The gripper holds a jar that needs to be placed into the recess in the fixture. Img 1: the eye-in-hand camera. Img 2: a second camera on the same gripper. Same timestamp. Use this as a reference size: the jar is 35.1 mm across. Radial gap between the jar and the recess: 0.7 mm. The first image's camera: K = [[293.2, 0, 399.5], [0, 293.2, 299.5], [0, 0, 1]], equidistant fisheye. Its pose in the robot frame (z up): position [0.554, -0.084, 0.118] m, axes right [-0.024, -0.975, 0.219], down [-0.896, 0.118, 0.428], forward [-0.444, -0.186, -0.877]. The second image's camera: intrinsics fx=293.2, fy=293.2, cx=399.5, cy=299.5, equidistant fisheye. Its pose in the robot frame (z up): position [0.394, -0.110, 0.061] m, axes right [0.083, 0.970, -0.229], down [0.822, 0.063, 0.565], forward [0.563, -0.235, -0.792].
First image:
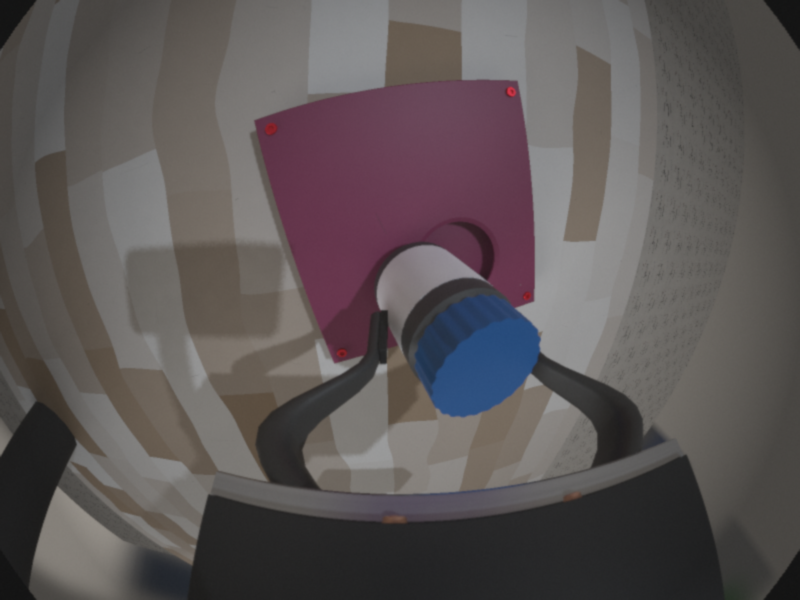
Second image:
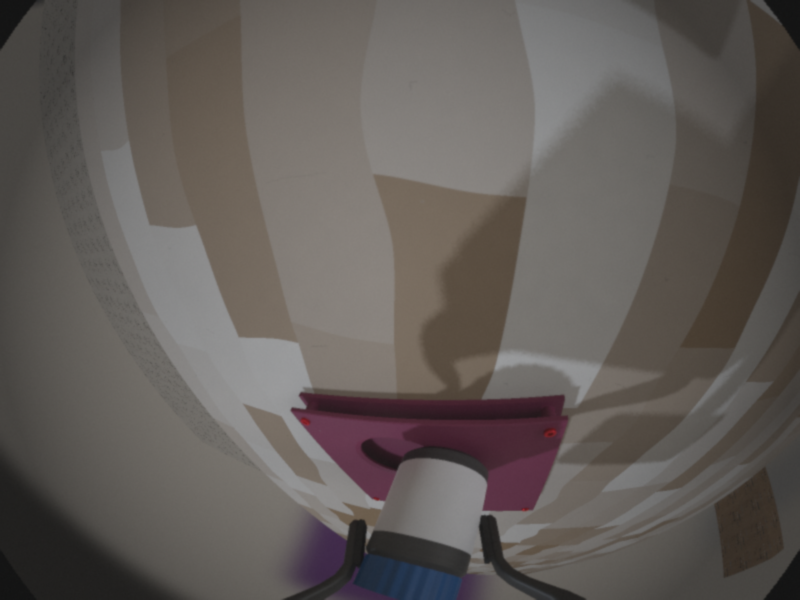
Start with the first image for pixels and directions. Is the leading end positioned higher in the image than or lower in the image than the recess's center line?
Lower
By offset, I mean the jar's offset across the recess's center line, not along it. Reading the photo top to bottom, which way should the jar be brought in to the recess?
Toward the top
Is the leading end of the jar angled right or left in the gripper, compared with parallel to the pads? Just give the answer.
Left
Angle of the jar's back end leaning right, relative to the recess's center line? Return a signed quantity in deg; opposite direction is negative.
5.0
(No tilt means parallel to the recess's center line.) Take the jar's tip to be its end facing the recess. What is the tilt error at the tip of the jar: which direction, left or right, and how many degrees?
Left, 5.0°
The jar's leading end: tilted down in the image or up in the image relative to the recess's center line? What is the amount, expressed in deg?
3.1° up
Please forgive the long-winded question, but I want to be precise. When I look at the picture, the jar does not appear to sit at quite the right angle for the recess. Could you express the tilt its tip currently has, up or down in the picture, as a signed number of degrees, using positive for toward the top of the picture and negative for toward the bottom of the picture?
+3.1°
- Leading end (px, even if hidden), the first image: (415, 281)
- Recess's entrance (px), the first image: (458, 264)
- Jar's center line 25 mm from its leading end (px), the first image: (441, 312)
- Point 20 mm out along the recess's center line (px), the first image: (479, 282)
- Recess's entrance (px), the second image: (400, 460)
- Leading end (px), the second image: (445, 466)
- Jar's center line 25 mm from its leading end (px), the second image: (429, 522)
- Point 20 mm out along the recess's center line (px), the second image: (389, 502)
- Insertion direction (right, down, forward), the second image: [0.23, -0.57, 0.79]
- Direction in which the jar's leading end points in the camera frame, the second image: [0.32, -0.51, 0.80]
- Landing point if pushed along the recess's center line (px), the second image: (446, 462)
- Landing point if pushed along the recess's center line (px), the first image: (414, 280)
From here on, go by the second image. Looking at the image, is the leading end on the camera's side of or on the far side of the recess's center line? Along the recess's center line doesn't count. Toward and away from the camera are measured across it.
Camera's side
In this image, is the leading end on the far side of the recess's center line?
No
